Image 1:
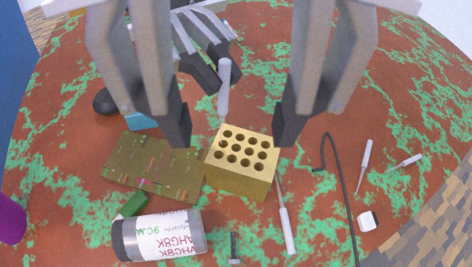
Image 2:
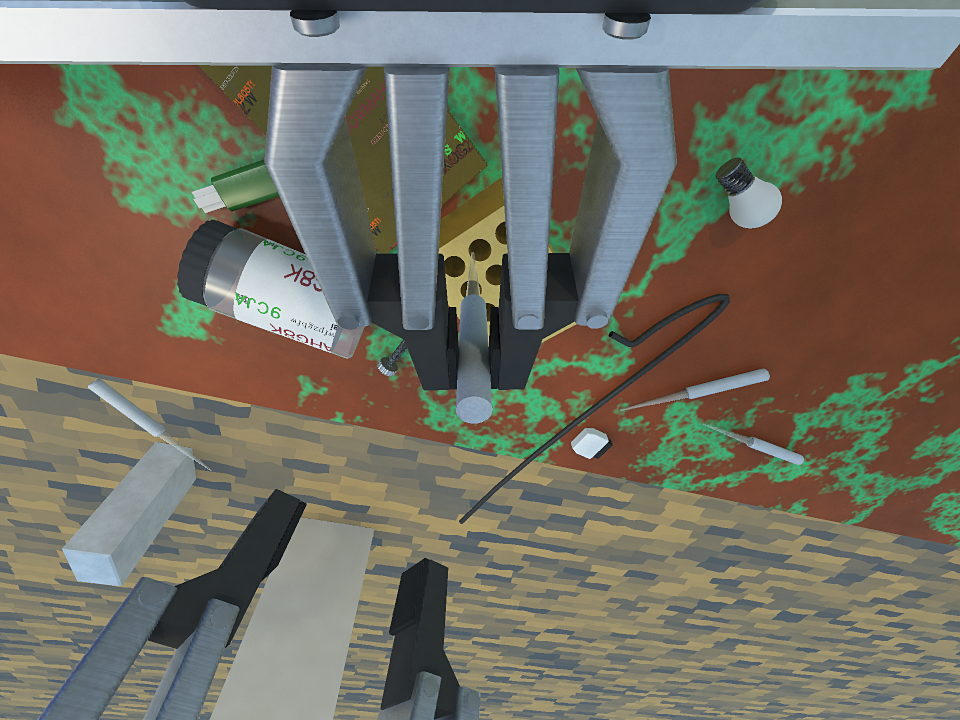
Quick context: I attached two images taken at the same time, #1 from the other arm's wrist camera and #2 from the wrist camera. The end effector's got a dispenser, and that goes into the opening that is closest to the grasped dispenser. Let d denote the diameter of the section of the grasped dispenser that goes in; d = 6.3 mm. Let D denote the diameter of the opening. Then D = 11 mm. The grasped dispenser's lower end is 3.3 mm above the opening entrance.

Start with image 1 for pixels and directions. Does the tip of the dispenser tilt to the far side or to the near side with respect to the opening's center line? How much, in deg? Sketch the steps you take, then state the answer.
If it were straight, the dispenser would be seen about 35° from end-on
It's seen about 34° from end-on
Its tail end leans 35 - 34 = 1° to the near side, so its tip points to the far side
Answer: Far side, 1 deg
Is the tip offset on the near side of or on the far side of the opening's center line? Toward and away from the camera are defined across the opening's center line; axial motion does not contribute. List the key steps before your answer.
Image 1: tip at (220, 143), opening at (223, 143)
Image 2: tip at (472, 253), opening at (480, 250)
Let g be the gap along the axis, d the offset away from image 1's camera, and s the offset to the right in image 1
s ≈ -2.6 mm
In image 1 it looks 0.0 mm out along the axis: 0.57 g + 0.82 d + 0.01 s = 0.0
In image 2 it looks 1.1 mm out along the axis: 0.33 g - 0.71 d + 0.62 s = 1.1
Solving: g = 3.3 mm, d = -2.3 mm
Answer: Near side
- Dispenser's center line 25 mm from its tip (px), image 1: (221, 129)
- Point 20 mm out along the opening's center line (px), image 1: (223, 132)
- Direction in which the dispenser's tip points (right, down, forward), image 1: [-0.08, 0.59, 0.80]
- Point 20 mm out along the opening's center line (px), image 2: (480, 265)
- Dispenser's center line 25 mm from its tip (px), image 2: (473, 275)
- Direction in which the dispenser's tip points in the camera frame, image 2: [-0.02, -0.59, 0.81]
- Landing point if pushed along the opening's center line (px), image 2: (472, 250)
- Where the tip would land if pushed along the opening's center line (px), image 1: (220, 145)
